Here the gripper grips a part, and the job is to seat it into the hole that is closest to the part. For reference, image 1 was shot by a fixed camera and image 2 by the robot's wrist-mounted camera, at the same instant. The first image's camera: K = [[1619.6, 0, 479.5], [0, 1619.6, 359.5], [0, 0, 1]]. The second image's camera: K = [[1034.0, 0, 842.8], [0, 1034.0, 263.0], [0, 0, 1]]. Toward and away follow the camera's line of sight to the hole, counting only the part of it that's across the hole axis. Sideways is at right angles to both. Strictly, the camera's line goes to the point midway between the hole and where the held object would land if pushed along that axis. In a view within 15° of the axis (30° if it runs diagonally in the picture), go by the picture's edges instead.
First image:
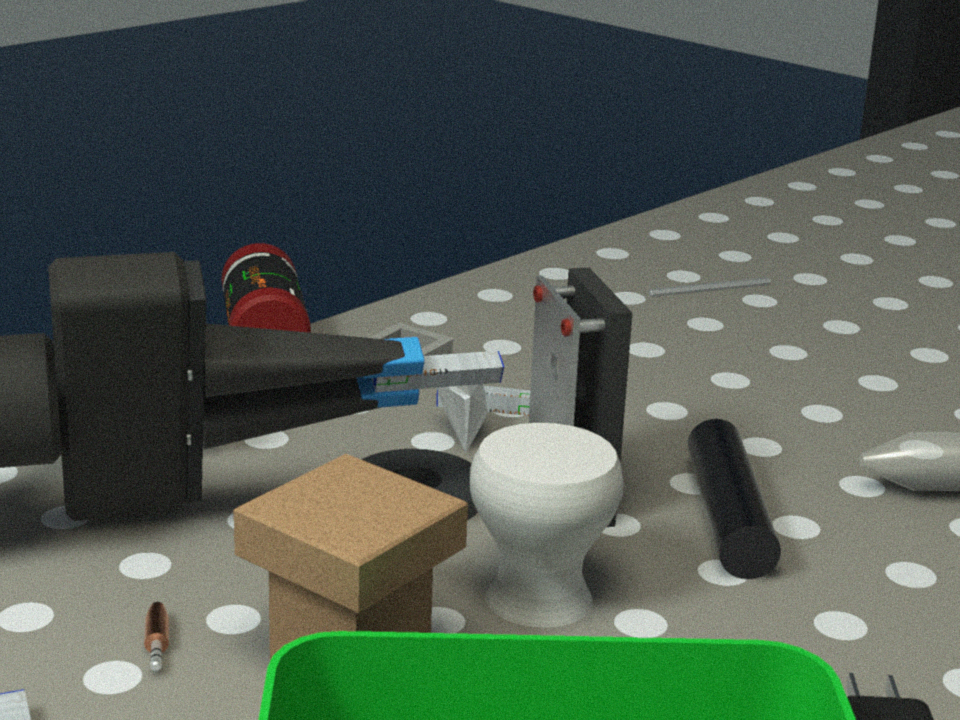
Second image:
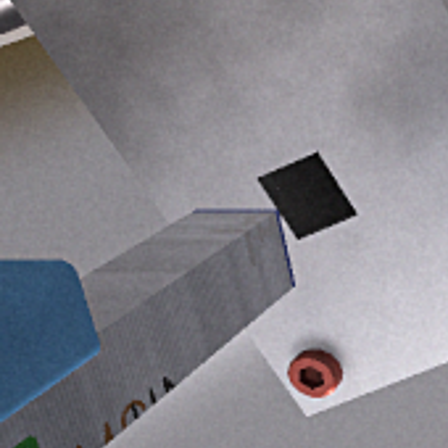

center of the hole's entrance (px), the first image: (554, 367)
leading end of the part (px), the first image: (500, 366)
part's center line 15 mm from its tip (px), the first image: (462, 369)
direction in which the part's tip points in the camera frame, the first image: [0.96, -0.07, 0.26]
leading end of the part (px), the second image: (246, 248)
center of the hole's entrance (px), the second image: (307, 196)
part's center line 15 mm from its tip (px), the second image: (160, 309)
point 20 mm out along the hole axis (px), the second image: (218, 258)
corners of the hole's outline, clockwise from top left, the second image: (256, 178), (317, 151), (358, 215), (297, 240)
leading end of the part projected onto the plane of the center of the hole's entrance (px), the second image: (334, 185)
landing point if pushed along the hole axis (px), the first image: (551, 362)
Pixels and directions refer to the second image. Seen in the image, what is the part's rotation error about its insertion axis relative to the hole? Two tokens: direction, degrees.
clockwise 22
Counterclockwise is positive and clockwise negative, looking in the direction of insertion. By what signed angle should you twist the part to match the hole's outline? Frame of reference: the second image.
+22°
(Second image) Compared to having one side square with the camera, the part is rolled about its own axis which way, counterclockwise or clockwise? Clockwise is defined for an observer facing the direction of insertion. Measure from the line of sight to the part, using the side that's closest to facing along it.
clockwise
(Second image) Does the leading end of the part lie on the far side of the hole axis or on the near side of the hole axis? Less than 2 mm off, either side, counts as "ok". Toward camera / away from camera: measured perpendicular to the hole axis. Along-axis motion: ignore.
near side
